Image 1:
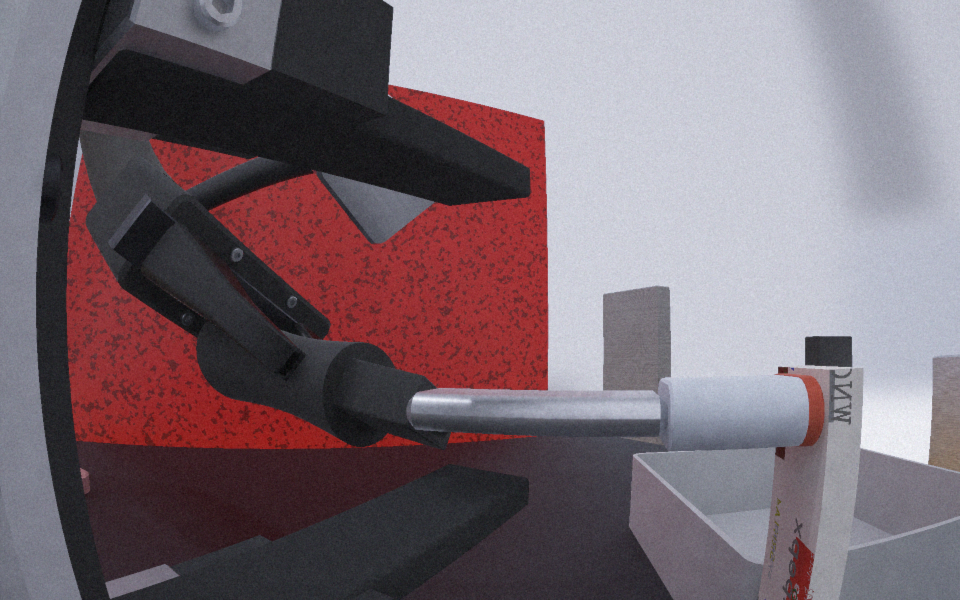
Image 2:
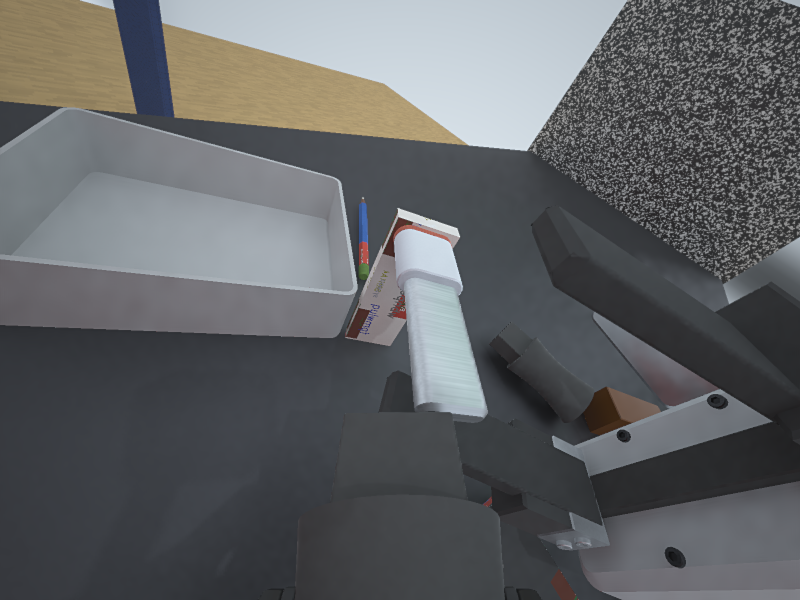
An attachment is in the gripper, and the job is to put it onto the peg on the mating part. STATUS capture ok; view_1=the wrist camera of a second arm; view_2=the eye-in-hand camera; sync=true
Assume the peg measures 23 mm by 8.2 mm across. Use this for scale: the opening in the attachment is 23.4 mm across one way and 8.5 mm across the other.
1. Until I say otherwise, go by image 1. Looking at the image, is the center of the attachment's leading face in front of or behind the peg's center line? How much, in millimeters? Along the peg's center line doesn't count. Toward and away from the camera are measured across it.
15.7 mm behind
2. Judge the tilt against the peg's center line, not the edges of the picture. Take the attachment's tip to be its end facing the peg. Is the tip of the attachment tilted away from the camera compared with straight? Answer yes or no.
no
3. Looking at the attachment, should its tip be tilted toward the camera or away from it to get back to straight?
away
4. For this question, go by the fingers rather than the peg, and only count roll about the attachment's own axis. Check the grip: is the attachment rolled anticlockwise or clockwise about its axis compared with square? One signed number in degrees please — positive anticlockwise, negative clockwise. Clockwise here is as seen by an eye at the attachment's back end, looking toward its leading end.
0
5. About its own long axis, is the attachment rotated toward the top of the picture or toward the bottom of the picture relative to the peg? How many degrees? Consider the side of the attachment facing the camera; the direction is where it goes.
21 degrees up
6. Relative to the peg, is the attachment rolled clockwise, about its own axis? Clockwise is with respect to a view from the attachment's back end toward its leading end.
no
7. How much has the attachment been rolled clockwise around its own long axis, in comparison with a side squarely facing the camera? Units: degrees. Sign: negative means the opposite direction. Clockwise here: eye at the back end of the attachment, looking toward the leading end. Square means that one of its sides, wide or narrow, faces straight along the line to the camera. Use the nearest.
-10
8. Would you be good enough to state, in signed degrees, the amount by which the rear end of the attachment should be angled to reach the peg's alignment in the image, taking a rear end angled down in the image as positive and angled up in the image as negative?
+11°
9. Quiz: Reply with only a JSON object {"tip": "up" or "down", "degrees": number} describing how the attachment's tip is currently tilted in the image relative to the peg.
{"tip": "down", "degrees": 11}
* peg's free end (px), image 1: [423, 407]
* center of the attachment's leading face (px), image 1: [435, 416]
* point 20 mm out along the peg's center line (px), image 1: [346, 402]
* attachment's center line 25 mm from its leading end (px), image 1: [357, 394]
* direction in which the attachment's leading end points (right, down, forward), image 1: [0.92, 0.15, -0.37]
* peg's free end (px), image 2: [453, 417]
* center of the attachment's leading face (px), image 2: [398, 426]
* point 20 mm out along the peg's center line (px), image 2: [467, 502]
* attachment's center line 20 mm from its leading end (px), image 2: [399, 513]
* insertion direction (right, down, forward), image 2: [-0.05, -0.73, 0.68]
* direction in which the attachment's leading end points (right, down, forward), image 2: [-0.01, -0.58, 0.82]
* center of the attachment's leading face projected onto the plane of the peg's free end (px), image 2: [397, 417]
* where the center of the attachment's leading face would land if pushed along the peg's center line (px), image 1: [444, 416]
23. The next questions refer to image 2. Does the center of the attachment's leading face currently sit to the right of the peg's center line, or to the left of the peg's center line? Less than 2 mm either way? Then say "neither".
left
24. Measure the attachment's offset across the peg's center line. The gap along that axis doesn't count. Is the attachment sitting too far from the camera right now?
No
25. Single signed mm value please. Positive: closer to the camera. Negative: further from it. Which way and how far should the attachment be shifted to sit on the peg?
-3.7
